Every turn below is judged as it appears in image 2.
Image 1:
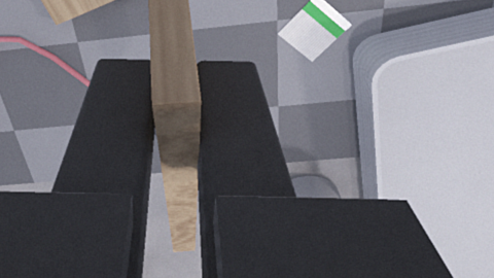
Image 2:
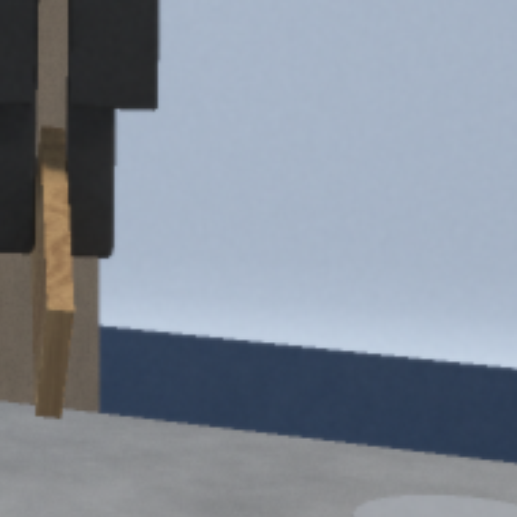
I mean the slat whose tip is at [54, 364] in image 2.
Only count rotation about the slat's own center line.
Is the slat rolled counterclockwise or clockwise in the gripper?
clockwise
